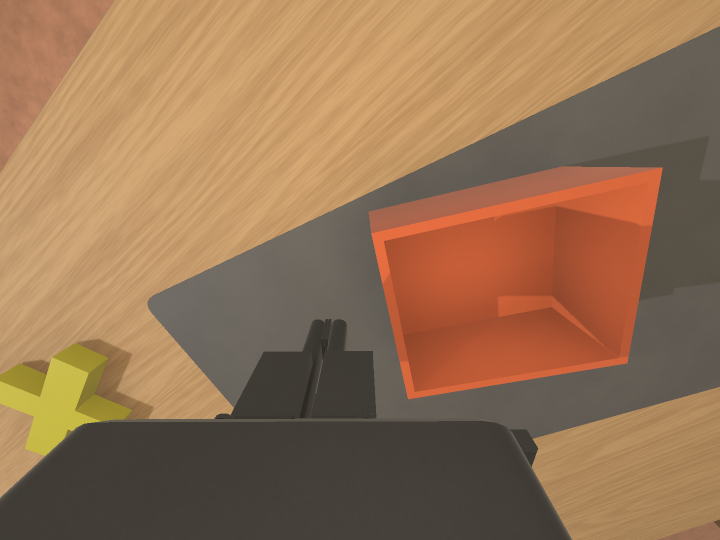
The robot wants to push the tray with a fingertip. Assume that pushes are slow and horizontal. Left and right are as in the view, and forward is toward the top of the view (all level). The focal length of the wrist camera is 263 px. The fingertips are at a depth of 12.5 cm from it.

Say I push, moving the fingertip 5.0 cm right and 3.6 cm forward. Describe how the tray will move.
It slides, and turns clockwise by about 20° (seen from above).

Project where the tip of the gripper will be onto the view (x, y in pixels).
[442, 259]
